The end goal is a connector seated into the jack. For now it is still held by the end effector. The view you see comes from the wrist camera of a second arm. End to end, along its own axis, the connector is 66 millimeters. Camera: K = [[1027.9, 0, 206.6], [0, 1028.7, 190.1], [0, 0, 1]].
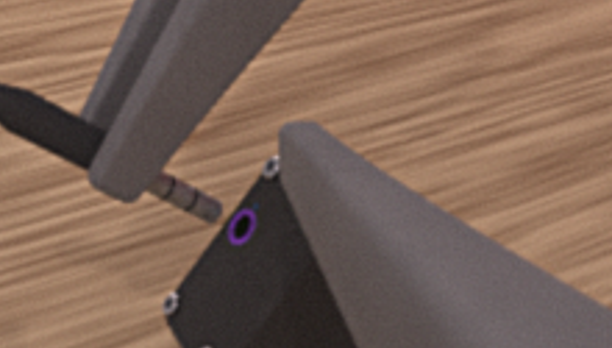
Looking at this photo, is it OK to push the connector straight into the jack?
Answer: Yes. It's lined up and straight, so push it straight in.
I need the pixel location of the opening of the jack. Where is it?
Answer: (242, 226)
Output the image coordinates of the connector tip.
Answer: (216, 213)
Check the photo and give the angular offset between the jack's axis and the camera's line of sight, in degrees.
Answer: 53°
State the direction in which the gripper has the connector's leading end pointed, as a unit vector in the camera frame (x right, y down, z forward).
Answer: [0.73, 0.39, 0.57]
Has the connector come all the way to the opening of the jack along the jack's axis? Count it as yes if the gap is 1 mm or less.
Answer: no
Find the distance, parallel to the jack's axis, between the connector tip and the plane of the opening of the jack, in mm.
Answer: 9 mm
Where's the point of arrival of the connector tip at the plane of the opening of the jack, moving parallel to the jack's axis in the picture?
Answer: (242, 226)
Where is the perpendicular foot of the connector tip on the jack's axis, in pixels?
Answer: (216, 213)
